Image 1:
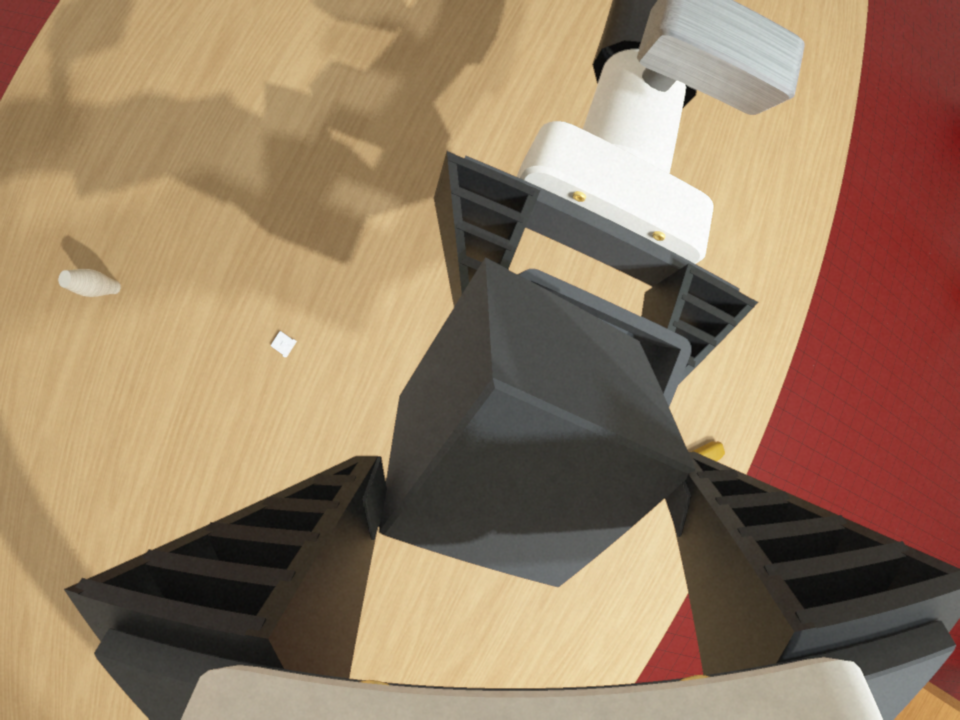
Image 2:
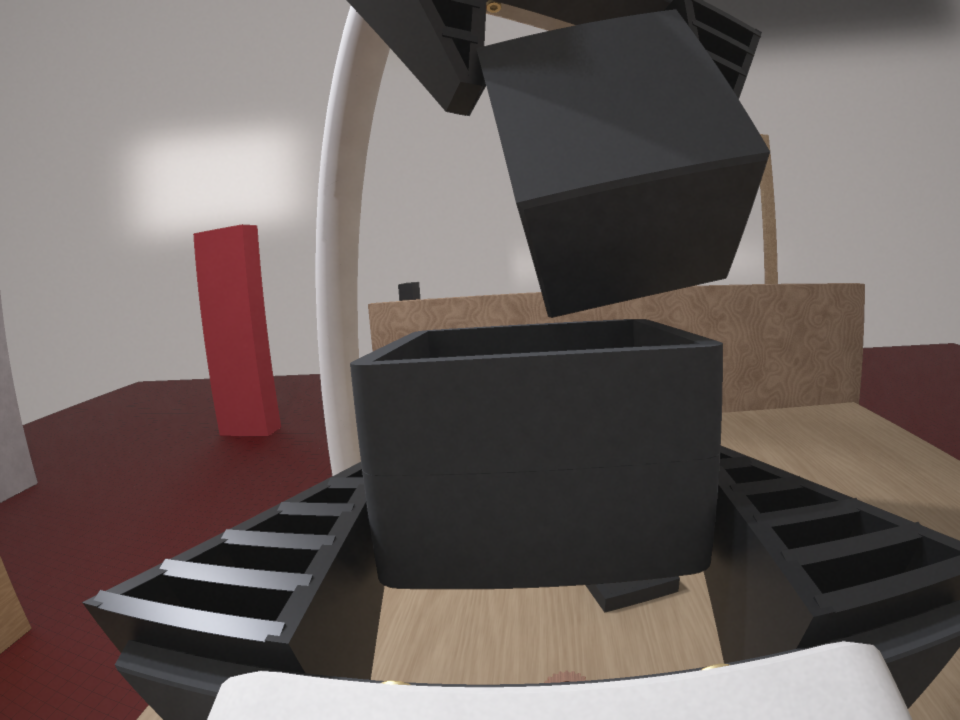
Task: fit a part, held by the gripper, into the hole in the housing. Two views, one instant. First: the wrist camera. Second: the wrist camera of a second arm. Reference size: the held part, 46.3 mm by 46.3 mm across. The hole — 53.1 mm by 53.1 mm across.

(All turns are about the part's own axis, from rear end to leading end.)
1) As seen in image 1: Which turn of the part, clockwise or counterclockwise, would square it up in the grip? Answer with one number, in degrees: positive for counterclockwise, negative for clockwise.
33
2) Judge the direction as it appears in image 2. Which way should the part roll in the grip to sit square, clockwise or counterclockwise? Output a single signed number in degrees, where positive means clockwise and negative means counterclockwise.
33
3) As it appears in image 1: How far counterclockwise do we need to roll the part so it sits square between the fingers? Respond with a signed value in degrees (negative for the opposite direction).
33
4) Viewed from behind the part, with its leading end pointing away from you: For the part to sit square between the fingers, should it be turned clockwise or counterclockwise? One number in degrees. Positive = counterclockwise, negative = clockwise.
33
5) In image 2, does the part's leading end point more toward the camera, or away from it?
toward
